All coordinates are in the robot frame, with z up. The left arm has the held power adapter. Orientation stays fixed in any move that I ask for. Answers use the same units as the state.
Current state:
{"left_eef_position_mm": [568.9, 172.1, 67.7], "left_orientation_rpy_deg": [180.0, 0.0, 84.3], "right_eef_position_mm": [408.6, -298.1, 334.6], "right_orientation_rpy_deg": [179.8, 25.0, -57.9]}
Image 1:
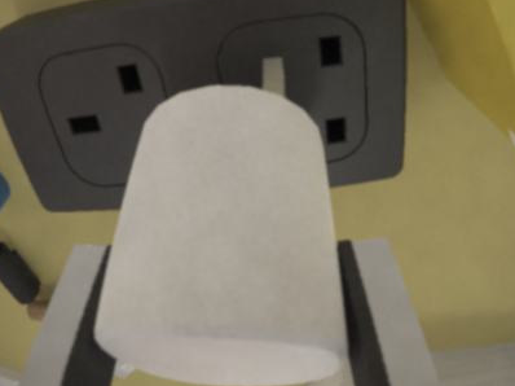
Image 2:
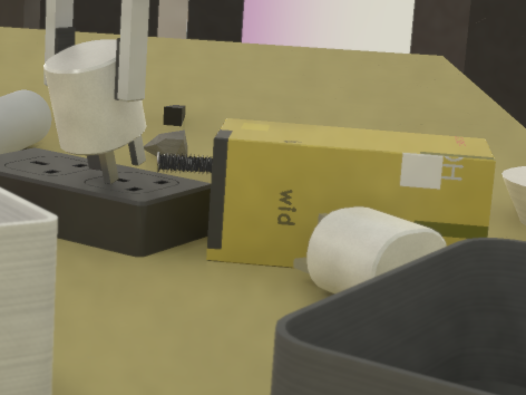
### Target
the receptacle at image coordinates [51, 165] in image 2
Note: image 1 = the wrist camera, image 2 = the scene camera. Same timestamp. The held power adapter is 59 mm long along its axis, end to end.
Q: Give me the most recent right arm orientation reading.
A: [179.8, 25.0, -57.9]
